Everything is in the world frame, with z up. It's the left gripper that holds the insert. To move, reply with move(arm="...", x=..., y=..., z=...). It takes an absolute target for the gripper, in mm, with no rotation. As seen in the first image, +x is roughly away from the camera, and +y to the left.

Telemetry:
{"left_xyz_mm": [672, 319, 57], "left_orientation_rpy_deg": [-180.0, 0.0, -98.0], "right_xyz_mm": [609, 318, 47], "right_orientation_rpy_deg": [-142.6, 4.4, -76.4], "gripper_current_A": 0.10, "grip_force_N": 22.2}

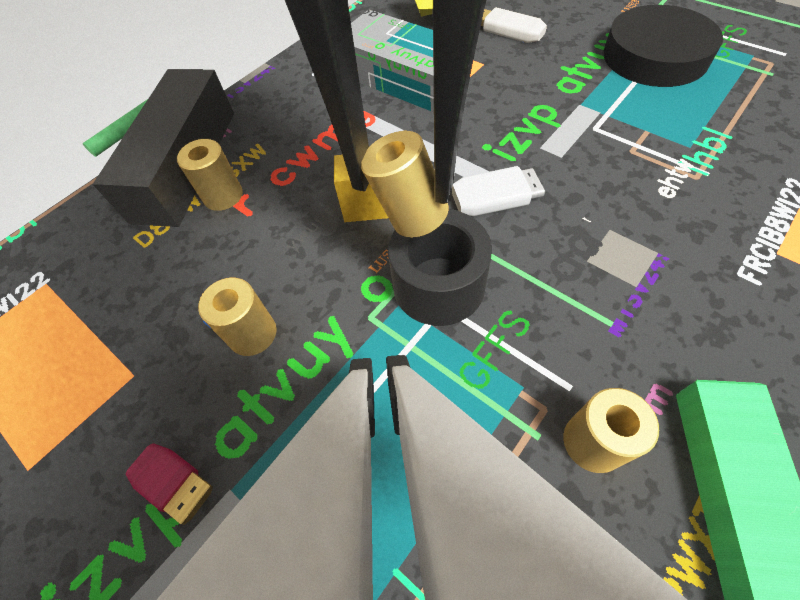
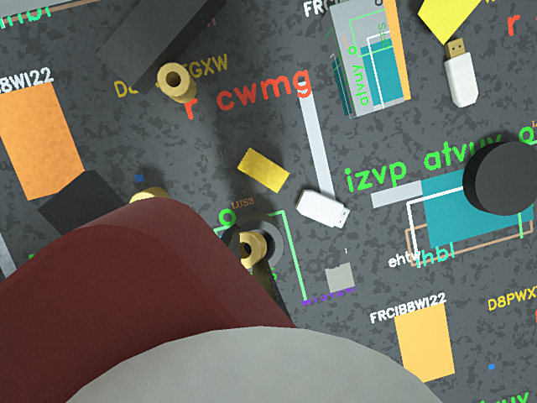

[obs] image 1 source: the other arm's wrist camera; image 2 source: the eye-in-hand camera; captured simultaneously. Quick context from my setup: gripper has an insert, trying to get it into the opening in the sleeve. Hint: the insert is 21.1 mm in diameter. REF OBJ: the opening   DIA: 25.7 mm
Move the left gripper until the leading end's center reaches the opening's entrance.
move(arm="left", x=671, y=312, z=40)
